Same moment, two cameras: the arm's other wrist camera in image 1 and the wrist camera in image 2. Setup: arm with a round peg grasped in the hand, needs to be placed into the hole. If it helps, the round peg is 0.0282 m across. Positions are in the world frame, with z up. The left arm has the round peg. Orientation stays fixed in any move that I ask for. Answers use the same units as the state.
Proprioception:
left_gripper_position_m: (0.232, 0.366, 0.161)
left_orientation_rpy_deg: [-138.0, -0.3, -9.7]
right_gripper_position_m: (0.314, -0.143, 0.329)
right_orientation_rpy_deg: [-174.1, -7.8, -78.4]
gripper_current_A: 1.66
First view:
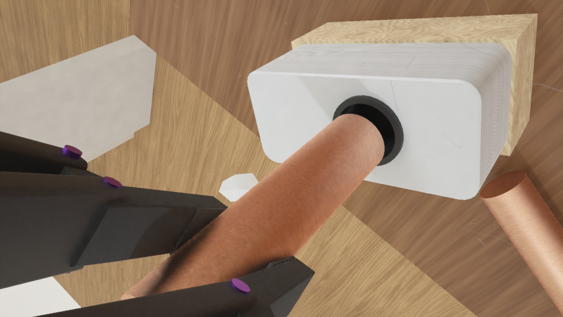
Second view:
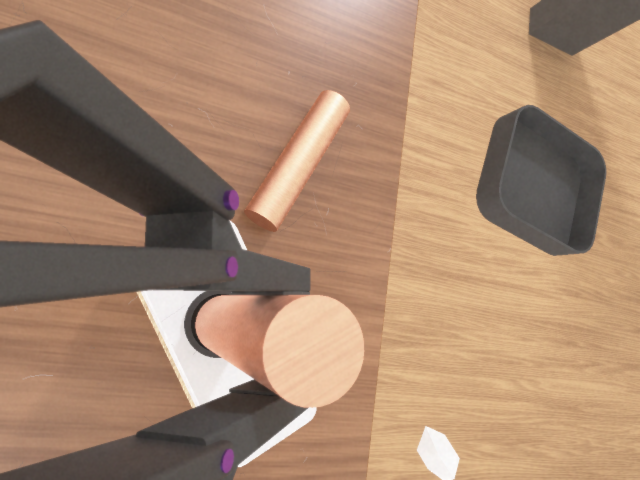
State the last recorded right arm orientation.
[-174.1, -7.8, -78.4]
